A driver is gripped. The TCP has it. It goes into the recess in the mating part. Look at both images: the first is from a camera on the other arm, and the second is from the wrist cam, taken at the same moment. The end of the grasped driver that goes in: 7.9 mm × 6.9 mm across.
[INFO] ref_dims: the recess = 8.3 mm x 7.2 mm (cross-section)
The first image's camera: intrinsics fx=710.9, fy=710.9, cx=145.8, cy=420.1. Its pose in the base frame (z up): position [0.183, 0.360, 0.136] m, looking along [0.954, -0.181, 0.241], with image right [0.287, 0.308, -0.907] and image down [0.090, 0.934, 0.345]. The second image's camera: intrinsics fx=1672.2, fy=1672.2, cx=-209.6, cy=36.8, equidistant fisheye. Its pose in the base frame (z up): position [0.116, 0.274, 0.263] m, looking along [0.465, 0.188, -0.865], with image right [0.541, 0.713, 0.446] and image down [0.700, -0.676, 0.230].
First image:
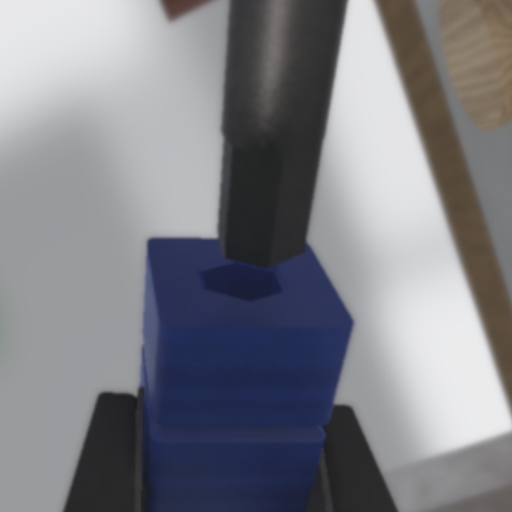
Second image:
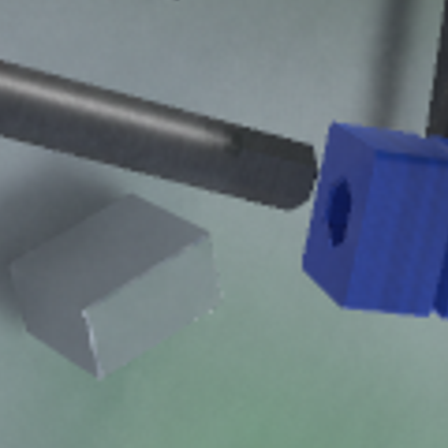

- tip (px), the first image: (259, 246)
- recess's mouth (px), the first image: (241, 277)
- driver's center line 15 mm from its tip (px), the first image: (281, 61)
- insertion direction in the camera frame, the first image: [-0.05, 0.79, 0.61]
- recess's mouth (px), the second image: (337, 212)
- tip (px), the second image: (305, 179)
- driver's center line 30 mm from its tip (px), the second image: (58, 113)
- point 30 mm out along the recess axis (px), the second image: (81, 179)
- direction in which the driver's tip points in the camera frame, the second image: [0.96, 0.26, 0.10]
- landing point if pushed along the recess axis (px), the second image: (341, 184)
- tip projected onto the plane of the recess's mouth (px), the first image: (252, 293)

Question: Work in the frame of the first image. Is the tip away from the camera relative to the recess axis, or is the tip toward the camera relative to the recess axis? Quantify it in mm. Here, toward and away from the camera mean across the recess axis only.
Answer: toward, 3.0 mm

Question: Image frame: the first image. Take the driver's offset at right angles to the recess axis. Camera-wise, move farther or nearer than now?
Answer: Farther

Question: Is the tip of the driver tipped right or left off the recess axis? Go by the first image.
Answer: right

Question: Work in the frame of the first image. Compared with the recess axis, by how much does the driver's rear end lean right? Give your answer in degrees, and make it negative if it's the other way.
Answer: -2

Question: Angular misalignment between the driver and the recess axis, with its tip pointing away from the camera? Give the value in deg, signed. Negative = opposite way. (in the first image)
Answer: 8

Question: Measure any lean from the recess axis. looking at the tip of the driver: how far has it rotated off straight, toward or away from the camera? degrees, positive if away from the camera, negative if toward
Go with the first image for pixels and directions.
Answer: +8°
